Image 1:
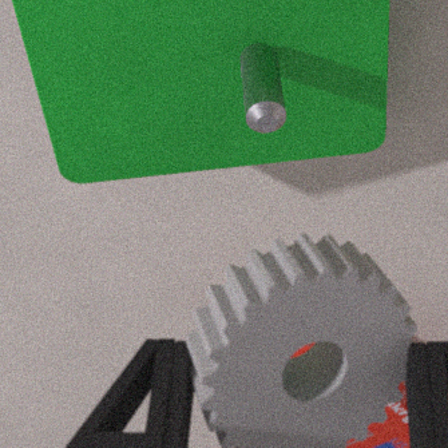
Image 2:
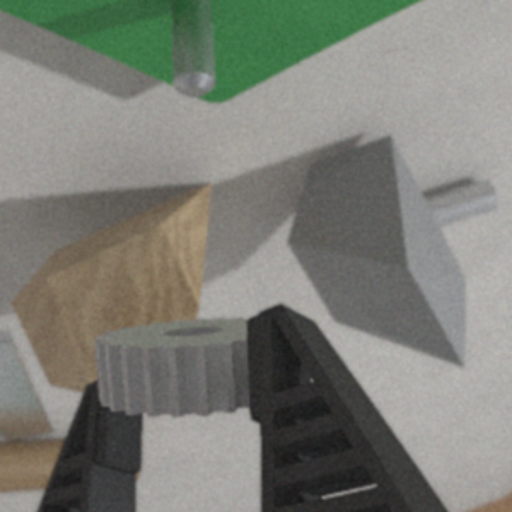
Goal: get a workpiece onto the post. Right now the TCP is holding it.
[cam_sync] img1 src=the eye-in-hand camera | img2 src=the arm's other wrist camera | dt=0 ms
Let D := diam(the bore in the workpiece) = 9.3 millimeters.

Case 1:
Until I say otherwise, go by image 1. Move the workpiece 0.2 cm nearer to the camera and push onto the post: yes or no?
No. Swing the workpiece's back end 14 degrees to the left and 16 degrees further from the camera, pivoting on its leading end. Then make that move, and slide it straight on.
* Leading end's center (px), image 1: (291, 330)
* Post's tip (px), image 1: (267, 123)
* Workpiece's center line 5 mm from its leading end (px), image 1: (303, 351)
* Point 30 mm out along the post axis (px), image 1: (282, 245)
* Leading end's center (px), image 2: (193, 331)
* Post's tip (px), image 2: (194, 92)
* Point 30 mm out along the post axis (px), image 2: (199, 248)
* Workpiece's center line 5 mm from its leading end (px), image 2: (195, 362)
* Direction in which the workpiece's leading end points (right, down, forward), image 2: [-0.07, -0.99, -0.08]
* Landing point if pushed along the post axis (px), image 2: (186, 87)
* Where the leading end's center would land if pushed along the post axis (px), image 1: (266, 132)
